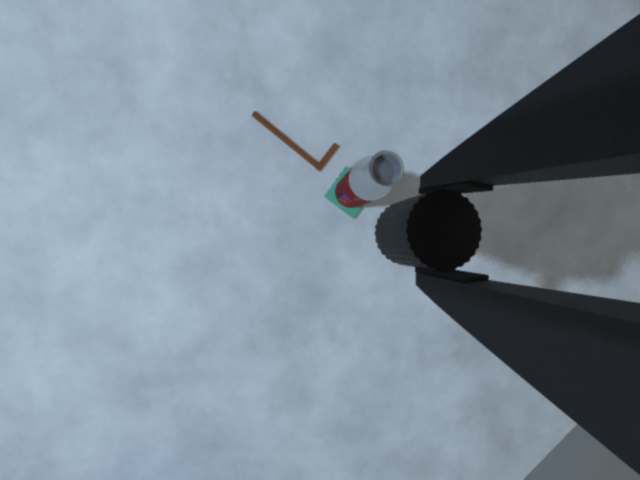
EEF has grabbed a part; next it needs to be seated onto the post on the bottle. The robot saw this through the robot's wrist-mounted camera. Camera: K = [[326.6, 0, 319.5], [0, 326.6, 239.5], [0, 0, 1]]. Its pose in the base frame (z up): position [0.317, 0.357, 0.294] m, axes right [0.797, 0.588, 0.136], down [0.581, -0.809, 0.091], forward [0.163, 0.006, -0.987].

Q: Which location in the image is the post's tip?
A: (386, 168)
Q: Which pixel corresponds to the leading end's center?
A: (405, 233)
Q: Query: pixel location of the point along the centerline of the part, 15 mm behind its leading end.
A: (422, 231)
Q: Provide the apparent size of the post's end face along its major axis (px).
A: 36
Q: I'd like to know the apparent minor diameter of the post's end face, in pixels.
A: 35
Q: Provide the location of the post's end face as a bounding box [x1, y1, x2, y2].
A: [369, 150, 404, 186]
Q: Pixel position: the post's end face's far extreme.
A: (403, 163)
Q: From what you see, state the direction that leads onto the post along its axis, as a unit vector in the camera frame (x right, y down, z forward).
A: [-0.07, -0.04, 1.00]
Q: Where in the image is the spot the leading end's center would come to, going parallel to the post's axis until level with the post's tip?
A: (379, 231)
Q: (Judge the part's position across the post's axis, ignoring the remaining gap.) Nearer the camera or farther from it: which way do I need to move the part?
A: Farther from it.
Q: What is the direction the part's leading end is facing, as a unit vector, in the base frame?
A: [0.04, -0.10, -0.99]
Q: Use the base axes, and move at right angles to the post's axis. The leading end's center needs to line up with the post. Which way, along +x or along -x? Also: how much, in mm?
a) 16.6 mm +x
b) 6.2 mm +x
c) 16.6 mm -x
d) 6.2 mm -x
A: c
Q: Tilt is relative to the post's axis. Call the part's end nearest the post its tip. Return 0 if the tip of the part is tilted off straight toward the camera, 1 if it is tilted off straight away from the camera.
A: 0
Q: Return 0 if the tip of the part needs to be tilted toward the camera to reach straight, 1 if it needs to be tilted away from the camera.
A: 1
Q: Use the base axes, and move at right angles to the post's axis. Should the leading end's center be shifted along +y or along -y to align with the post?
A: +y
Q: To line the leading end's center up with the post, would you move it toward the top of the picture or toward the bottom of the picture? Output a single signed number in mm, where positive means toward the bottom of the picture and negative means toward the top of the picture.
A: -30.6
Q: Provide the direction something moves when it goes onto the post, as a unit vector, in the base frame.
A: [0.09, 0.00, -1.00]
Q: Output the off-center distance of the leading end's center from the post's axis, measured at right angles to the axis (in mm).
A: 33.4
